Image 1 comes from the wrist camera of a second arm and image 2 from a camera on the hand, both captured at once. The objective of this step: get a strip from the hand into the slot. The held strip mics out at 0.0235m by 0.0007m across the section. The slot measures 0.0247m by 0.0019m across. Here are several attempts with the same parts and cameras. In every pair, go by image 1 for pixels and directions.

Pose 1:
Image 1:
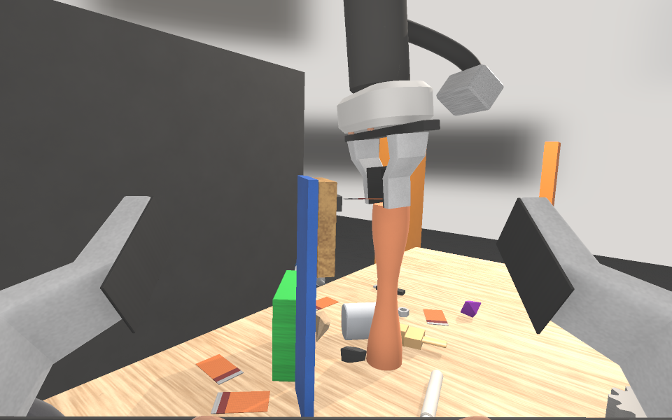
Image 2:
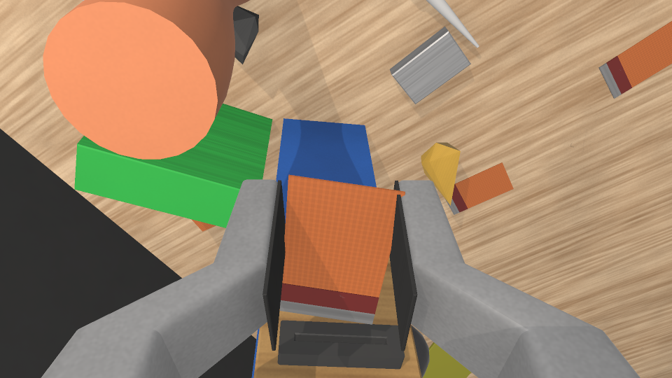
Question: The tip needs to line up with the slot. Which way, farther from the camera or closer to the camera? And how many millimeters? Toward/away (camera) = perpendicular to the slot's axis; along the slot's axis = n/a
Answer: Closer, 5.0 mm
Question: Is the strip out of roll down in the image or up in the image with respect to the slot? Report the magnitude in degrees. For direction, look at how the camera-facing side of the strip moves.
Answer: Up, 7°
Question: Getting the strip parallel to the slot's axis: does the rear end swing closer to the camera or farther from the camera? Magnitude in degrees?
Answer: 0°
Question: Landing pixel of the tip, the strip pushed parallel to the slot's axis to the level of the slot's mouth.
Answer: (334, 198)
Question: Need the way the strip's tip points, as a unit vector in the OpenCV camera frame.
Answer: [-0.97, 0.00, -0.23]

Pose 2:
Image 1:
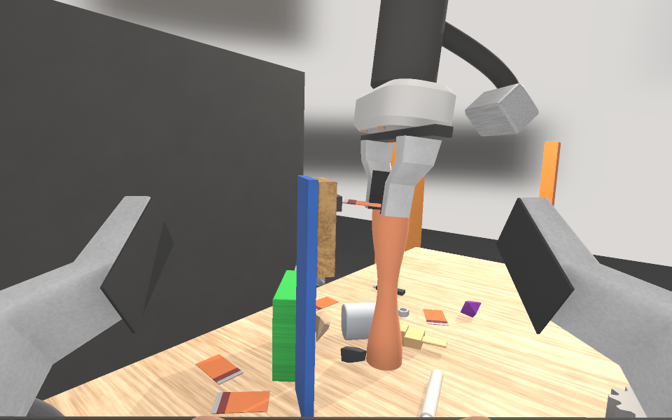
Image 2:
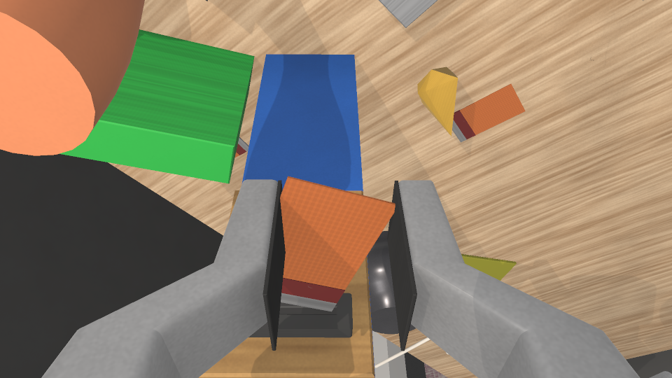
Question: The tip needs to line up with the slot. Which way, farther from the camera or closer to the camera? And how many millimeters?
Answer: 0.0 mm
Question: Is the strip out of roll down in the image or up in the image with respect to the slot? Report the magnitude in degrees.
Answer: 0°
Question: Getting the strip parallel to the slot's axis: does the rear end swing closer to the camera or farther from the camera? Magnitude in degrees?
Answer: Farther, 19°
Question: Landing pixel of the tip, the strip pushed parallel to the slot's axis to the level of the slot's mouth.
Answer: (336, 200)
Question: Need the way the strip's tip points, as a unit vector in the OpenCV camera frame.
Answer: [-0.99, -0.12, 0.09]

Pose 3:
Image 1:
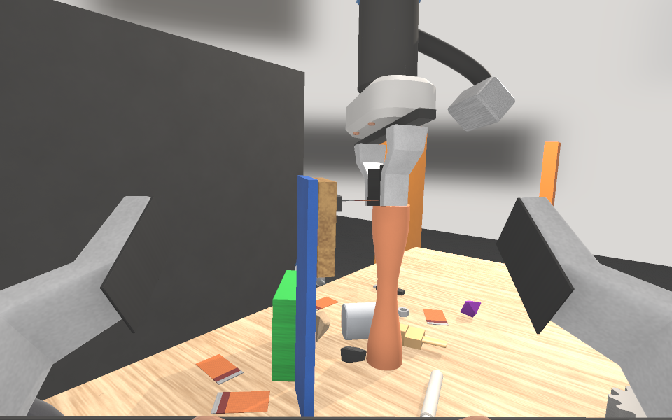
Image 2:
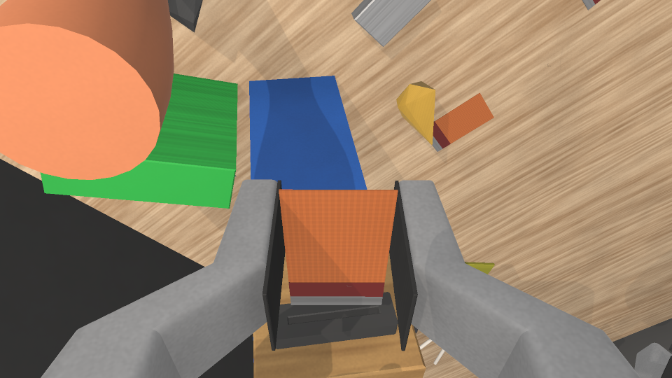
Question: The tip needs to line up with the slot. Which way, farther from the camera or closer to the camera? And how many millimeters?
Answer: Farther, 0.4 mm
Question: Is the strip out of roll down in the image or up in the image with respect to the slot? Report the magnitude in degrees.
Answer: Up, 8°
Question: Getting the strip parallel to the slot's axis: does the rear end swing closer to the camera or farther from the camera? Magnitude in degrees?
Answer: 0°
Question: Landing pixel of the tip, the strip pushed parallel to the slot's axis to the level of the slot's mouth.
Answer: (336, 200)
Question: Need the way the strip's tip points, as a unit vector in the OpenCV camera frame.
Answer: [-0.97, 0.01, -0.24]
